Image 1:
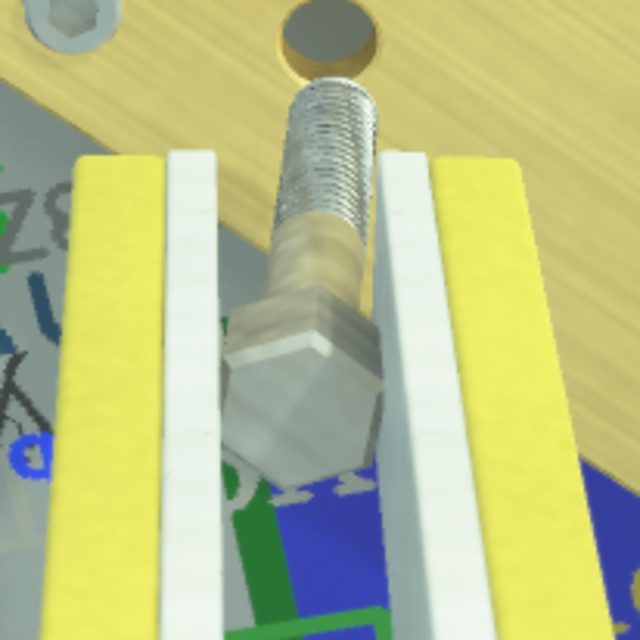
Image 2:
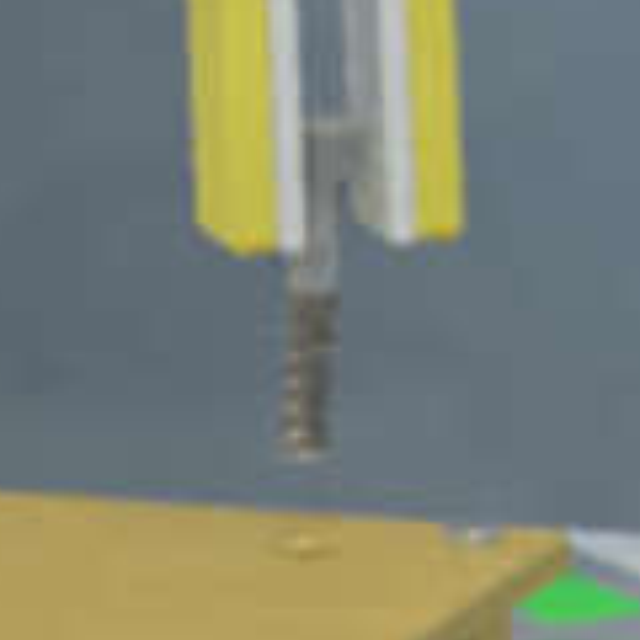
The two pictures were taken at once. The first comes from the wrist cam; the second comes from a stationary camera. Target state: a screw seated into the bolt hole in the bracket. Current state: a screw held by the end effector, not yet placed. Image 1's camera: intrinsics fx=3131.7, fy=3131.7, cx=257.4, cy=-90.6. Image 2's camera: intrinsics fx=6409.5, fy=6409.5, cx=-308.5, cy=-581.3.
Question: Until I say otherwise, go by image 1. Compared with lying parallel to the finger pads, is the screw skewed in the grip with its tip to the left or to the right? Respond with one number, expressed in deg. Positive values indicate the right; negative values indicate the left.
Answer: 5.6

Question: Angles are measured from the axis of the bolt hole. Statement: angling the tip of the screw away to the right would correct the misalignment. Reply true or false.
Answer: false

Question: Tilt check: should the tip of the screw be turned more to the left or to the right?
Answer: left
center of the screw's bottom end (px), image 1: [334, 113]
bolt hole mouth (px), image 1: [329, 43]
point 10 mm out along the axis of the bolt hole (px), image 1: [338, 143]
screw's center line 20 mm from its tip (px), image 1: [304, 356]
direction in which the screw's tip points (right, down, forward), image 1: [0.08, -0.40, 0.91]
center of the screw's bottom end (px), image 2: [304, 453]
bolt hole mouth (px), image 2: [307, 550]
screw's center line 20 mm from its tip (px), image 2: [317, 178]
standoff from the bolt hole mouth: 7.1 mm
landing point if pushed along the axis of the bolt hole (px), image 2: [308, 550]
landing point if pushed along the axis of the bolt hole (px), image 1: [327, 44]
